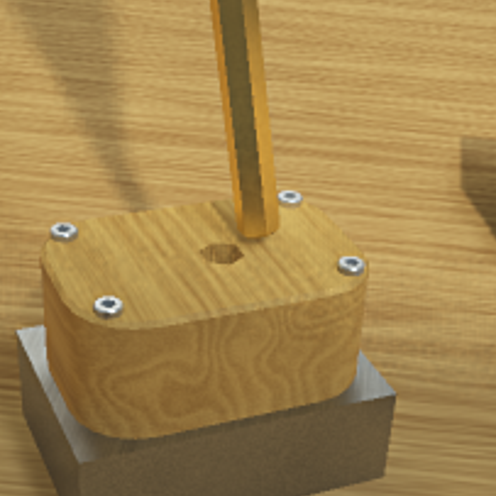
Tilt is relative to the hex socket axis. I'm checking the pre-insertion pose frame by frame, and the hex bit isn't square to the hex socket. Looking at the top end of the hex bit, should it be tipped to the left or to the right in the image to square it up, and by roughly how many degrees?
To the right, about 9°
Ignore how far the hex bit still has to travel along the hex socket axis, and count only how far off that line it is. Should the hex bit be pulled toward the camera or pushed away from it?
pulled
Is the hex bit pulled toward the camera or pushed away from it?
pushed
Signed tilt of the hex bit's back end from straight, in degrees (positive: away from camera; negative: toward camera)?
+5°
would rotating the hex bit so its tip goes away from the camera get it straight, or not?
yes
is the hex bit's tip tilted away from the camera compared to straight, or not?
no
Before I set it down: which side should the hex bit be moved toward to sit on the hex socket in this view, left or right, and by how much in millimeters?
Left, 6.1 millimeters
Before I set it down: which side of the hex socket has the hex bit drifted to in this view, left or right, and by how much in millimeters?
Right, 6.1 millimeters
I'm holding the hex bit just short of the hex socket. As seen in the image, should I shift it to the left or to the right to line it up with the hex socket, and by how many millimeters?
To the left, 6.1 mm
